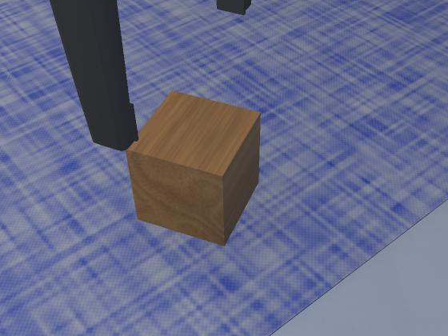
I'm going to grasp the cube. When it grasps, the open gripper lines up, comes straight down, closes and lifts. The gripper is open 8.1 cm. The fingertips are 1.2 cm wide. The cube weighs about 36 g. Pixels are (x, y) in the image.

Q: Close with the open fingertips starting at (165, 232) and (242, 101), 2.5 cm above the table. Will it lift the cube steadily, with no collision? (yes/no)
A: yes
